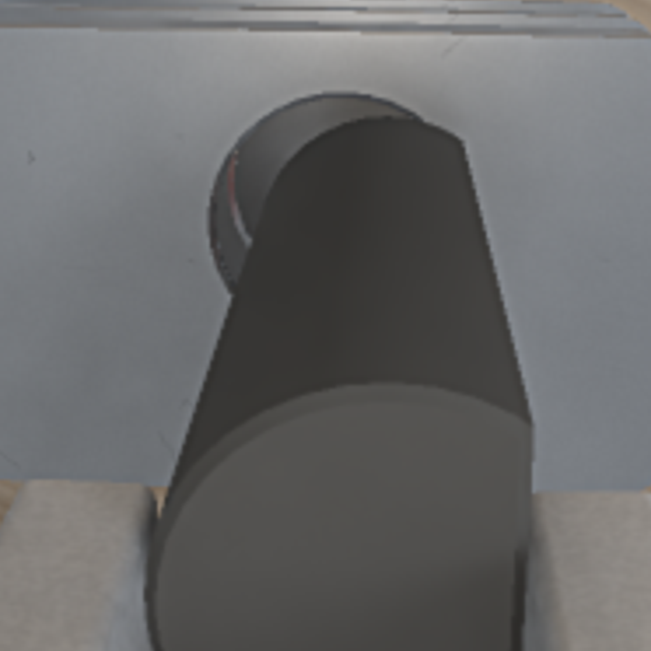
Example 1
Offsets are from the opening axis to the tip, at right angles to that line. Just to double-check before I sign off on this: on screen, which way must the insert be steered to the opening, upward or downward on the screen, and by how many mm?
Upward, 1.8 mm
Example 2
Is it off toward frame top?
No
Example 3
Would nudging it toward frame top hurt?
No
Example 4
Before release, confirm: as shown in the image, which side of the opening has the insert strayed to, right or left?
Right
